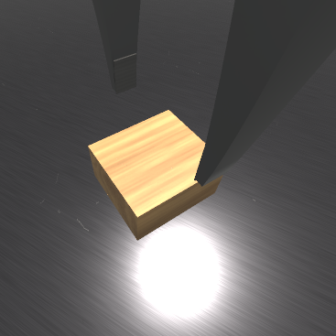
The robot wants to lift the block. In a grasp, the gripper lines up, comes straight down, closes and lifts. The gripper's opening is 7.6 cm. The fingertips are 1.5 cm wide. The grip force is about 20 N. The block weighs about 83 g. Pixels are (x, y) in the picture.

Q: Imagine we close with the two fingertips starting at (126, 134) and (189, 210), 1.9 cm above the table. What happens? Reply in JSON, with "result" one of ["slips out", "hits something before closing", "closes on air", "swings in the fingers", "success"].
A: {"result": "success"}
